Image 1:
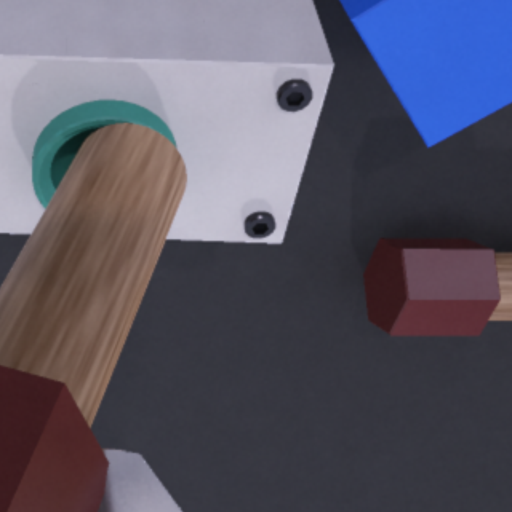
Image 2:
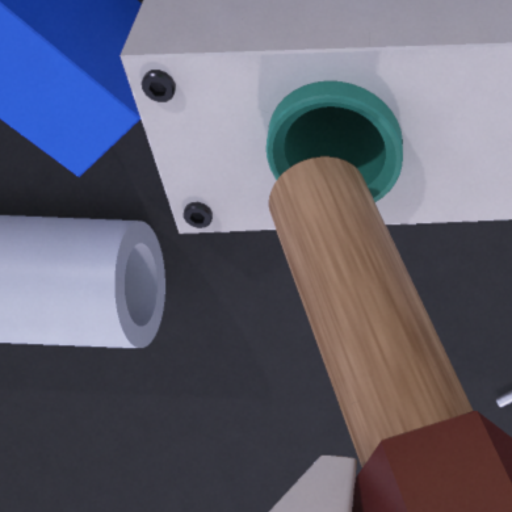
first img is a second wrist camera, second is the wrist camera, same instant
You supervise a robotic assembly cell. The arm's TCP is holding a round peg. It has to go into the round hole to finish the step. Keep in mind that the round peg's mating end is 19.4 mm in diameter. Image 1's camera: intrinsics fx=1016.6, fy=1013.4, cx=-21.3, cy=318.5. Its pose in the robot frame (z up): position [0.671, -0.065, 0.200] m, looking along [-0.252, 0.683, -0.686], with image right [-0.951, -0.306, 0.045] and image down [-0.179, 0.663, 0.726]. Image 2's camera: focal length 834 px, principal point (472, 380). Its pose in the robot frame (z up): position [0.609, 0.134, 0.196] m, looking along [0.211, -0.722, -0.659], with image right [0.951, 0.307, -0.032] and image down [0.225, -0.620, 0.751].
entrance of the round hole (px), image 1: (105, 178)
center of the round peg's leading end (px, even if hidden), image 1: (133, 167)
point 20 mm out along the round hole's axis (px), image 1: (108, 254)
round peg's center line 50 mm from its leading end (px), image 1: (44, 351)
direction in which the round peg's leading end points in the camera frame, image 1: [0.35, -0.62, 0.70]
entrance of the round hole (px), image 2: (335, 157)
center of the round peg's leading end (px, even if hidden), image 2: (315, 192)
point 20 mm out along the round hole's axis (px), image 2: (330, 222)
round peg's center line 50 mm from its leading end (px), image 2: (396, 385)
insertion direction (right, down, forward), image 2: [-0.07, -0.75, 0.66]
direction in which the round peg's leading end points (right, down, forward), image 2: [-0.37, -0.76, 0.54]
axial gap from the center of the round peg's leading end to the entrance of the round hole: 3.4 mm
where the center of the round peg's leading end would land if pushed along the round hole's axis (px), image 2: (316, 181)
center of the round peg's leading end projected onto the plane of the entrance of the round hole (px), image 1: (132, 155)
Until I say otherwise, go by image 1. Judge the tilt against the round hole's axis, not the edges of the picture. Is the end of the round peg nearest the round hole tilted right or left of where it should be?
right
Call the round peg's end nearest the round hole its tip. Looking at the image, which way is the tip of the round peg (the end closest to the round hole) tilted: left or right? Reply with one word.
right
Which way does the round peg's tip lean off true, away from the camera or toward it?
Away
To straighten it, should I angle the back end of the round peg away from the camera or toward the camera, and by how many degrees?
Away from the camera, 8 degrees
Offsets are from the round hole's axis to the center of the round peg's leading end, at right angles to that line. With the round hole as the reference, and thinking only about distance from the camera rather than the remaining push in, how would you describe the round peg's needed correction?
Further from the camera
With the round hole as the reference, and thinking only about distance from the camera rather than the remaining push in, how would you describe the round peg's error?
Closer to the camera than the target
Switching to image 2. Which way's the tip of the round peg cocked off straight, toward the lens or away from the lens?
Toward
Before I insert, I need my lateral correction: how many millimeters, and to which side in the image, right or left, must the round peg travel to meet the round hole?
3.2 mm, right
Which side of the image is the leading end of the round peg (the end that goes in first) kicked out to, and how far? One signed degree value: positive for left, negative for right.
18°
